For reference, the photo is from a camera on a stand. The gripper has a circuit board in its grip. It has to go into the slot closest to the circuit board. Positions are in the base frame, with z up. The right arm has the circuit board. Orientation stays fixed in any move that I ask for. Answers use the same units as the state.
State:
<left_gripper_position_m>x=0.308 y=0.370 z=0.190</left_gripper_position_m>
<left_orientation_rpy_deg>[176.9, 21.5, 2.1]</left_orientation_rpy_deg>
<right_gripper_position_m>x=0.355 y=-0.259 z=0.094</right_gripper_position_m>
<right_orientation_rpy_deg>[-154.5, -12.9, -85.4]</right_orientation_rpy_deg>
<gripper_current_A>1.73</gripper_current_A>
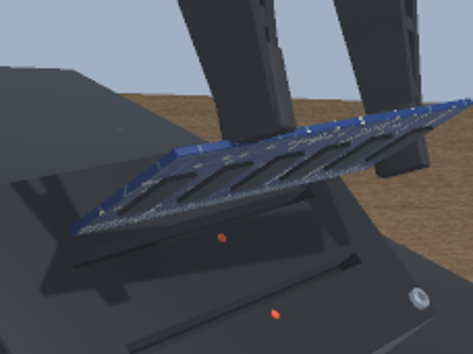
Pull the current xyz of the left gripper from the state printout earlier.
x=0.308 y=0.370 z=0.190
